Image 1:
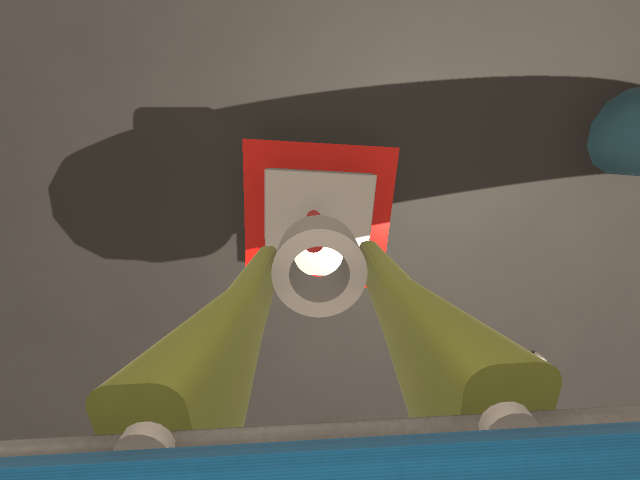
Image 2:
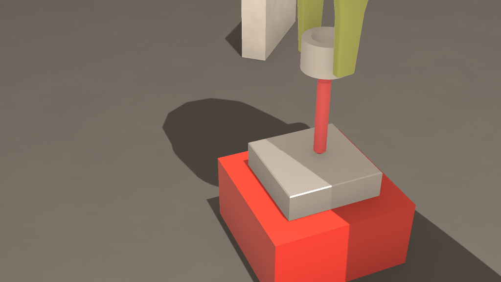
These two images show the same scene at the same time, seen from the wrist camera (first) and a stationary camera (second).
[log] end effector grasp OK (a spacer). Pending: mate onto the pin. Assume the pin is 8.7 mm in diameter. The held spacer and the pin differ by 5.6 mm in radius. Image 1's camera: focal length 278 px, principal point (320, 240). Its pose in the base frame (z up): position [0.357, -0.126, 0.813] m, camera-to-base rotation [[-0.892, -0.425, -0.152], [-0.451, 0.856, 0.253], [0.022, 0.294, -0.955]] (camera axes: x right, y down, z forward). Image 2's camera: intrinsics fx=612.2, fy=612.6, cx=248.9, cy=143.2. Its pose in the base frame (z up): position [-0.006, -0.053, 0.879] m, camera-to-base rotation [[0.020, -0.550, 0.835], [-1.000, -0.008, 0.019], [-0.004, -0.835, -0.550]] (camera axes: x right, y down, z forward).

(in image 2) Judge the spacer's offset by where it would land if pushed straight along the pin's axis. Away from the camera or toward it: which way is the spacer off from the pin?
toward
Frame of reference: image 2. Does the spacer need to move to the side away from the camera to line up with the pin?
Yes
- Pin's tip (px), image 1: (313, 244)
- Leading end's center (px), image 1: (318, 253)
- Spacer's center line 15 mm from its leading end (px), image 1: (319, 268)
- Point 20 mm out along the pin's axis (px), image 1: (313, 262)
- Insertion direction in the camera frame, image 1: [-0.02, -0.29, 0.96]
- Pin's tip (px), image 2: (324, 78)
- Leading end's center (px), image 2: (325, 68)
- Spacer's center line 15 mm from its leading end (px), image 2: (327, 45)
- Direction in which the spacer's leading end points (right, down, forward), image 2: [0.00, 0.83, 0.55]
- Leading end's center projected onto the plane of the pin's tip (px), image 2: (324, 79)
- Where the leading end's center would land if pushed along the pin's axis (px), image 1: (318, 247)
